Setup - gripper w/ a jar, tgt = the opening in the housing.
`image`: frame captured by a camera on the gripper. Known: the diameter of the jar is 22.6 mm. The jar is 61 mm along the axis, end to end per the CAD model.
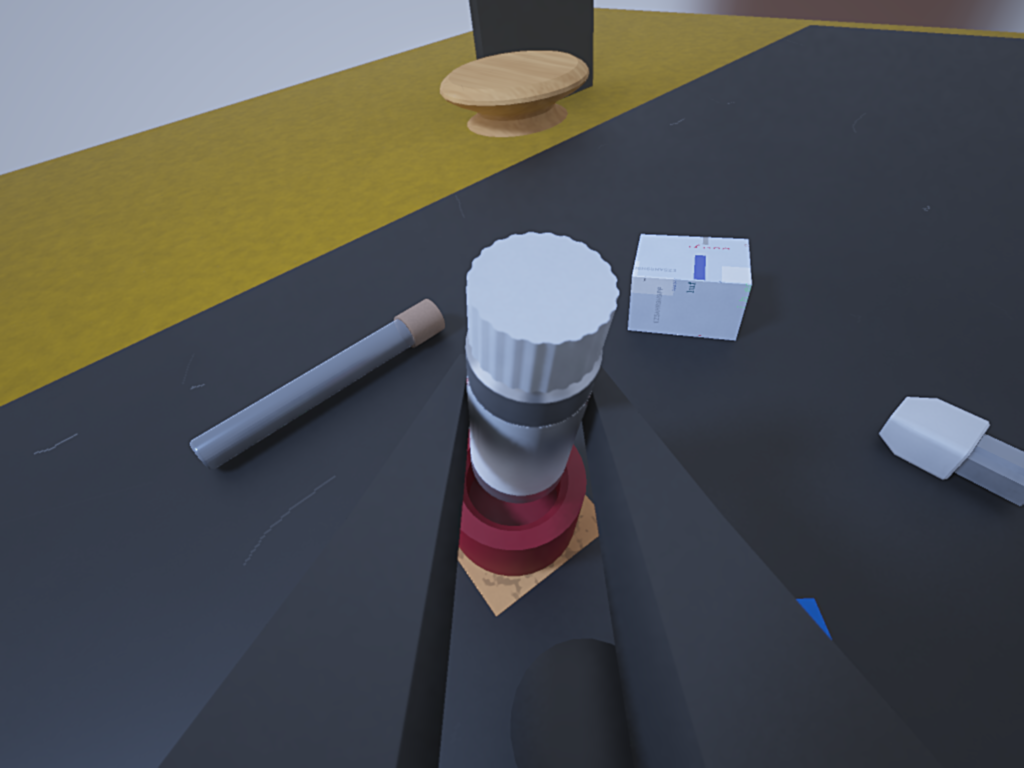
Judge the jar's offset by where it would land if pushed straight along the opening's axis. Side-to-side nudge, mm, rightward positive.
-1 mm
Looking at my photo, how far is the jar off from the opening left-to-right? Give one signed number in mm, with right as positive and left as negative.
+1 mm
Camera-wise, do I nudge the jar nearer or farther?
nearer
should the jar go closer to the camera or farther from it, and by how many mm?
closer to the camera, 2 mm
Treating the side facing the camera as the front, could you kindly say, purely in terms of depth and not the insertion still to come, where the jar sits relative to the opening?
Behind it
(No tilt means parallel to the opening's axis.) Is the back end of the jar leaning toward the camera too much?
Yes
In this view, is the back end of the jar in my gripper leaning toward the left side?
No
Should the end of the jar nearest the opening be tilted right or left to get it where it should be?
right
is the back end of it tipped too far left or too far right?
right
